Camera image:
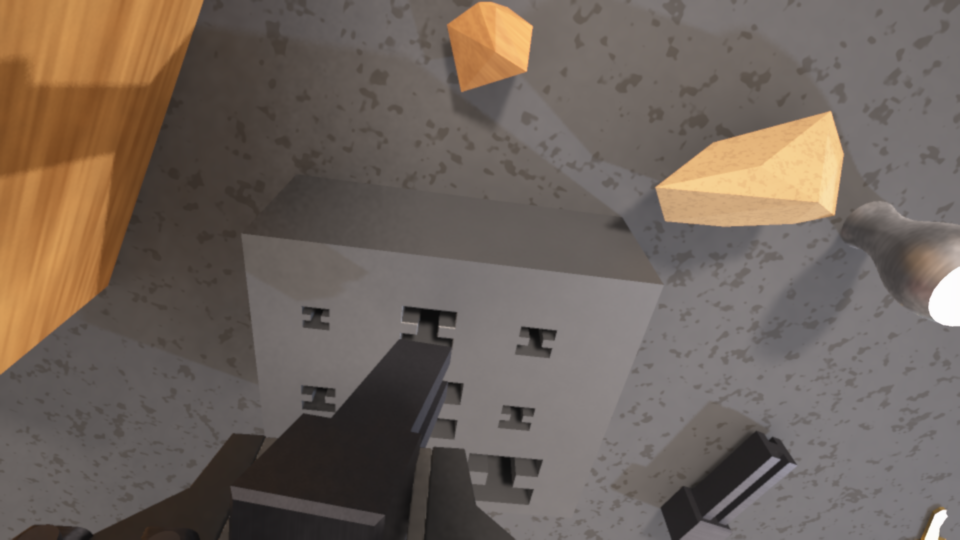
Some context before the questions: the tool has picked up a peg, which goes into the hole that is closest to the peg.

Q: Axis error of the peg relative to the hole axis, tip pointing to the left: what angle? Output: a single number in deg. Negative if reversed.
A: -10
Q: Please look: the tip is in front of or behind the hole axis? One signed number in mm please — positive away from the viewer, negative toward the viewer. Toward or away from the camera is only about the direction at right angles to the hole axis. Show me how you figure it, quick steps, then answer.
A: Tip at (422, 368), hole at (427, 330)
Gap along the axis ≈ 14.7 mm
Pushed straight in, it lands at (427, 334)
Its miss has a component of 4.2 px away from the viewer
Scale that way ≈ 2.64 px/mm
Offset = 4.2 / 2.64 = 1.6 mm
So: 1.6
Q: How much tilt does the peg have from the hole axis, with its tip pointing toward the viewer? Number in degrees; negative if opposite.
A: -19
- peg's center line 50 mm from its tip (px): (359, 474)
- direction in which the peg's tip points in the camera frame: [0.11, -0.17, 0.98]
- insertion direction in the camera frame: [-0.01, -0.51, 0.86]
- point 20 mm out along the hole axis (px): (421, 377)
